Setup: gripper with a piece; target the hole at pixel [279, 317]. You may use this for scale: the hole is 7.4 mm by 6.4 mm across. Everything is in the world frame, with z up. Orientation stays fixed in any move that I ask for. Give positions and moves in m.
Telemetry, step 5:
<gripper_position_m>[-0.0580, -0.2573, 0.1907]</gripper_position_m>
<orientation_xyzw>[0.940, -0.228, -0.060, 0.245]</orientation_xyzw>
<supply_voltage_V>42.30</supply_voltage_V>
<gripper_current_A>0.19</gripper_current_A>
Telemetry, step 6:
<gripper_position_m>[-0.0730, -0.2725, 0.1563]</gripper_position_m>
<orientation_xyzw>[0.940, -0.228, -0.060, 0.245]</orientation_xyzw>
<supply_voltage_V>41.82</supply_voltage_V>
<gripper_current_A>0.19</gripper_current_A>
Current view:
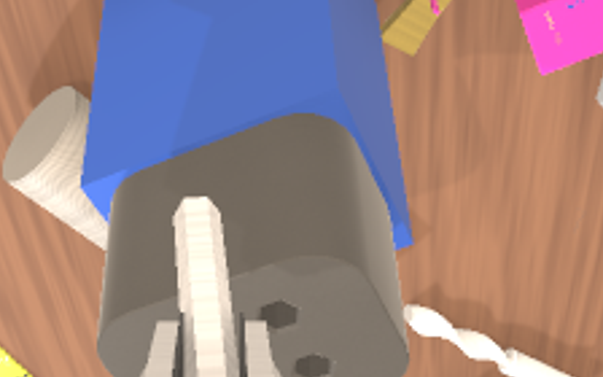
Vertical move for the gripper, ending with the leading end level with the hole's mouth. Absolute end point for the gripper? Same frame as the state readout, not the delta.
[-0.0730, -0.2725, 0.1546]

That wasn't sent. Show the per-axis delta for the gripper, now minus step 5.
[-0.0150, -0.0152, -0.0344]
